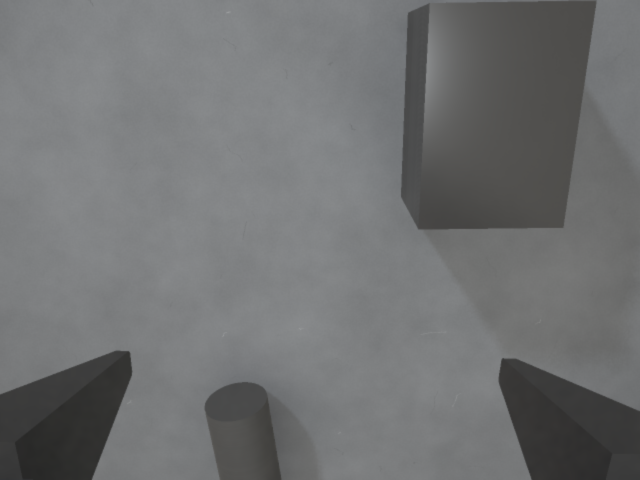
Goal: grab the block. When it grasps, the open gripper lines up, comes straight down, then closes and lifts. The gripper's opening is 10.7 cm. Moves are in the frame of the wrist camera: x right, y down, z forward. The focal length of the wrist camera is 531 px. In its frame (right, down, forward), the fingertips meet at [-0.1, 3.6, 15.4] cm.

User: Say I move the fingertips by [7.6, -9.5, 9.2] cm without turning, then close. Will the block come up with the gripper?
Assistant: Yes

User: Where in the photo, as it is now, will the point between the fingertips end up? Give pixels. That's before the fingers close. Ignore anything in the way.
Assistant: [480, 114]

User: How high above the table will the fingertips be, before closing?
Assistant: 2.5 cm
